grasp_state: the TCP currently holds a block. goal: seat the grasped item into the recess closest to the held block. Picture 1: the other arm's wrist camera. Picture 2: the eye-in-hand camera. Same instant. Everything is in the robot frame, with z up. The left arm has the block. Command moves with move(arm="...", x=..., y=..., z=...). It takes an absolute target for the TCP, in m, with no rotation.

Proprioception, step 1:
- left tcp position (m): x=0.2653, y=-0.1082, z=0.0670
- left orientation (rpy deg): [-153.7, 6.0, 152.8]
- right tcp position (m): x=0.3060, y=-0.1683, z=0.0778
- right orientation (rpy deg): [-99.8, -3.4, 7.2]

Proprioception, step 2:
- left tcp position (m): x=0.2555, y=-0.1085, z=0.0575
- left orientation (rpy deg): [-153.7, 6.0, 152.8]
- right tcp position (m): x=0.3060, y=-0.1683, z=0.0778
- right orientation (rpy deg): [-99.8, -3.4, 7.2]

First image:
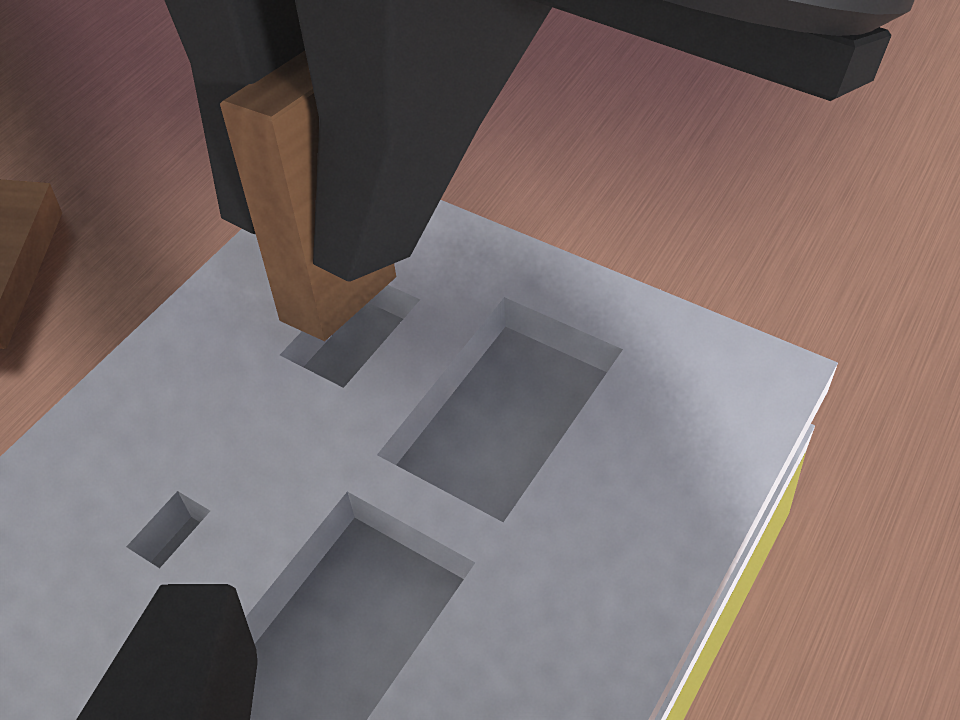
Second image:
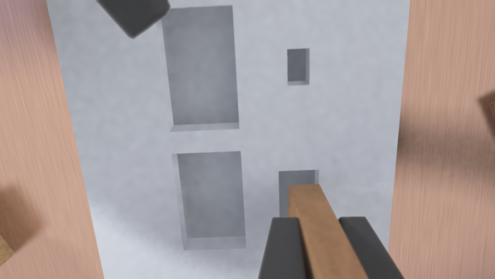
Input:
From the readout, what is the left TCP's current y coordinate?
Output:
-0.1085
